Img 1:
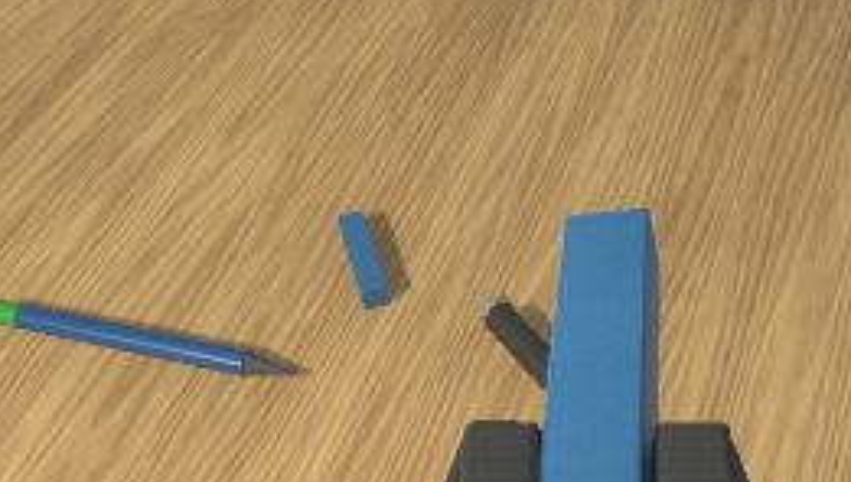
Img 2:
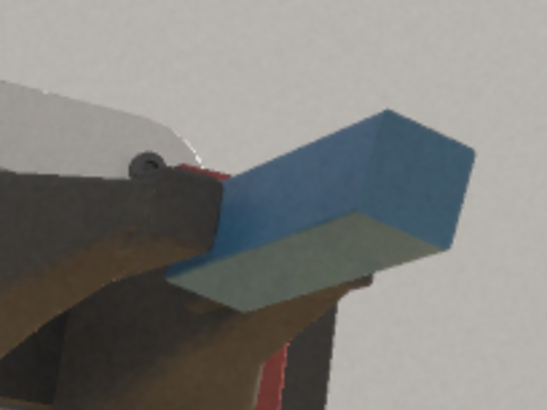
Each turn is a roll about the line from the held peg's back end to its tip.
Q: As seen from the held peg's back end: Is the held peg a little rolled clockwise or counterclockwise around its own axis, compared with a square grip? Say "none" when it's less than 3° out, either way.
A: counterclockwise
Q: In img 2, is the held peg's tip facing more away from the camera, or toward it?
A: toward
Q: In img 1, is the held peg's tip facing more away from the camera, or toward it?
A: away
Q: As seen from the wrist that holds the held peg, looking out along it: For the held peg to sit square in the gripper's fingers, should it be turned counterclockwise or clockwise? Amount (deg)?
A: 10° clockwise
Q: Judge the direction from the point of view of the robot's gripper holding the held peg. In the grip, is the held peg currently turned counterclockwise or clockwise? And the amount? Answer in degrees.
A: 10° counterclockwise
